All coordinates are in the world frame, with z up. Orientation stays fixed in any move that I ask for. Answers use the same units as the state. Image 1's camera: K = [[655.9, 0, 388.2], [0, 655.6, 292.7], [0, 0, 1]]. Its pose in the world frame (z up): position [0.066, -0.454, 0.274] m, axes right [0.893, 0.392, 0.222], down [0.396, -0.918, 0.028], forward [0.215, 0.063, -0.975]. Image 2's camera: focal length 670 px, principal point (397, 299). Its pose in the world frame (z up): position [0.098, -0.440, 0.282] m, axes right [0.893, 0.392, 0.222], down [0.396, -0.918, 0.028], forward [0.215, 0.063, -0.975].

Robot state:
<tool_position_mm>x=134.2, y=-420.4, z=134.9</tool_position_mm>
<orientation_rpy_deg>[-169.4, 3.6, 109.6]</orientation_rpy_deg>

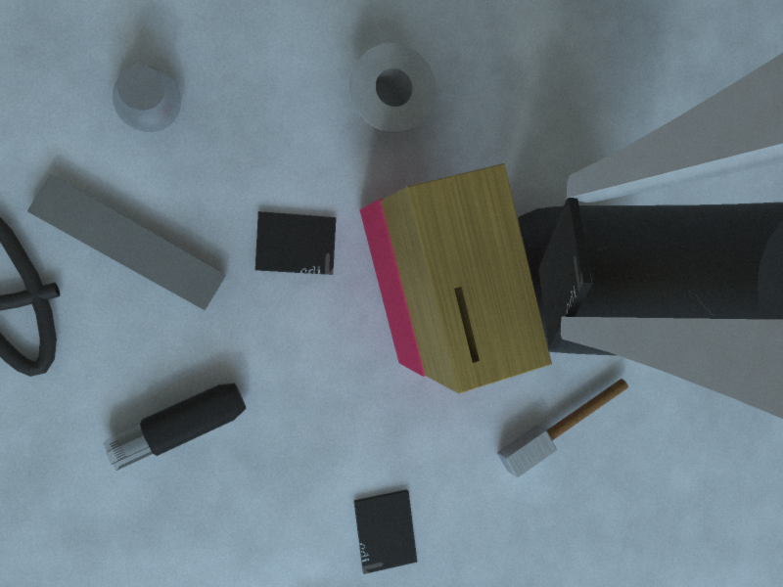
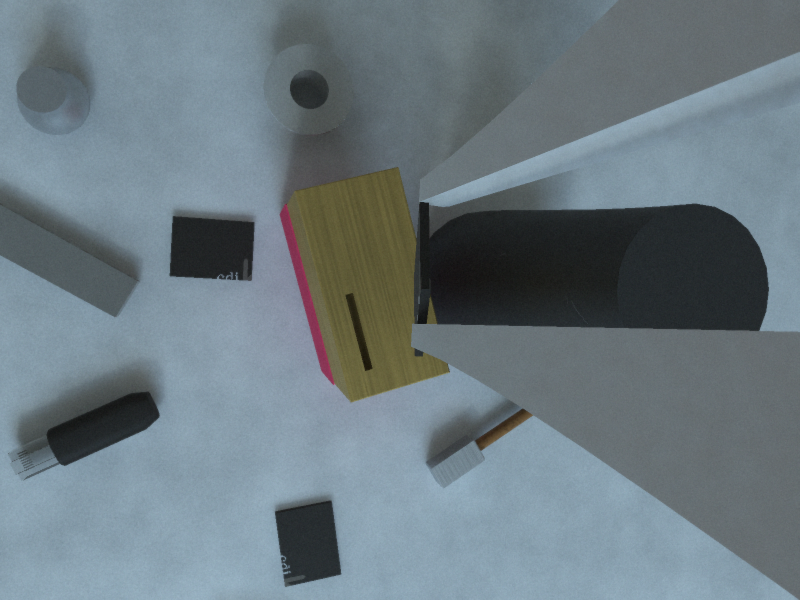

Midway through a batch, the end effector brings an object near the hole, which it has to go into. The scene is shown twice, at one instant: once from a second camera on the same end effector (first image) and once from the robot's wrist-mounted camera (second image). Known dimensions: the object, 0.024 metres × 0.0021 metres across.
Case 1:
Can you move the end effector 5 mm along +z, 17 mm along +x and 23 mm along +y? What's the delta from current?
x=17.0, y=23.0, z=5.0

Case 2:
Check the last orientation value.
[-169.4, 3.6, 109.6]
